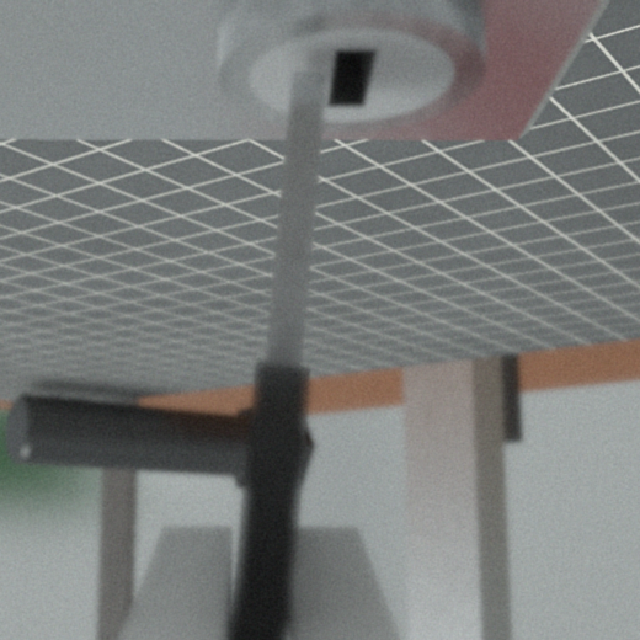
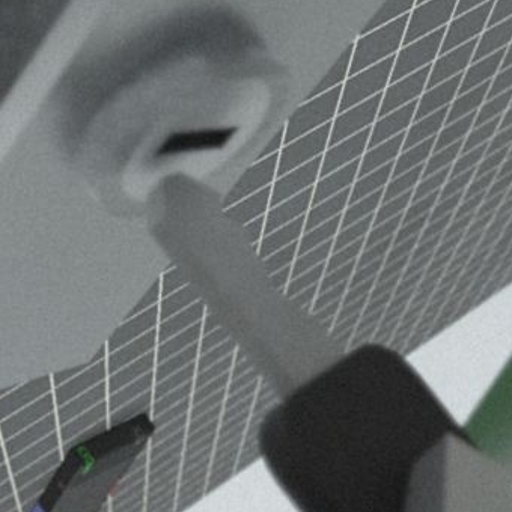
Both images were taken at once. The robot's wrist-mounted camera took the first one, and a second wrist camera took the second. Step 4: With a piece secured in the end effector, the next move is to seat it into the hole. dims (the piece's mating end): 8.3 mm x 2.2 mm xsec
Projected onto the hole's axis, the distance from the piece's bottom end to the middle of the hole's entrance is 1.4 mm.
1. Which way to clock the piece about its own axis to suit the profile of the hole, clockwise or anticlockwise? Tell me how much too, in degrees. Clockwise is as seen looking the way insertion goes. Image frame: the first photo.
0 degrees
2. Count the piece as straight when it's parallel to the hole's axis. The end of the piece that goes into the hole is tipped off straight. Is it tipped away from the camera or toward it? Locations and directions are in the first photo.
toward
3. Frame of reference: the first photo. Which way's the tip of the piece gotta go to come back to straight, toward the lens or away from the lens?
Away
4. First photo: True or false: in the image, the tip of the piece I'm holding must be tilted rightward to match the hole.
False
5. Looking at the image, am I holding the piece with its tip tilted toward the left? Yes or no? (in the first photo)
No
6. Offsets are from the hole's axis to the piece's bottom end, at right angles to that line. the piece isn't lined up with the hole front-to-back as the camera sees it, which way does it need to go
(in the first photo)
back, away from the camera
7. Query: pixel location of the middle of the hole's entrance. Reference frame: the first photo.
[350, 79]
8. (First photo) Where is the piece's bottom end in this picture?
[308, 78]
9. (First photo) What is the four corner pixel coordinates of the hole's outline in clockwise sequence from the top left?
[335, 48], [377, 48], [364, 106], [326, 106]
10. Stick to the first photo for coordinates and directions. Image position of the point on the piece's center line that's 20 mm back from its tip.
[281, 373]
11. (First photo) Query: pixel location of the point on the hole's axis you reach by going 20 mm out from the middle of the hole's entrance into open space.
[354, 358]
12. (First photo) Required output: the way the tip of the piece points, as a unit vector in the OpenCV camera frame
[0.09, -0.99, 0.07]
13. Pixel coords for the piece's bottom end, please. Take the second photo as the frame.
[163, 181]
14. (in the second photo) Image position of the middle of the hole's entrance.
[197, 140]
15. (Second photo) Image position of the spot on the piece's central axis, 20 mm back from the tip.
[318, 379]
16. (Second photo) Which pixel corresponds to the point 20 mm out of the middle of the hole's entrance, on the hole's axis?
[349, 329]
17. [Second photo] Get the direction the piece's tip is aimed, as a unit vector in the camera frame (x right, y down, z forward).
[-0.62, -0.79, 0.01]
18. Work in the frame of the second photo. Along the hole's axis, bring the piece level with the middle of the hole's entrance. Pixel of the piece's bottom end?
[153, 169]
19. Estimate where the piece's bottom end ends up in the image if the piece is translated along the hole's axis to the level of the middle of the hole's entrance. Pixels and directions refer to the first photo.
[308, 59]
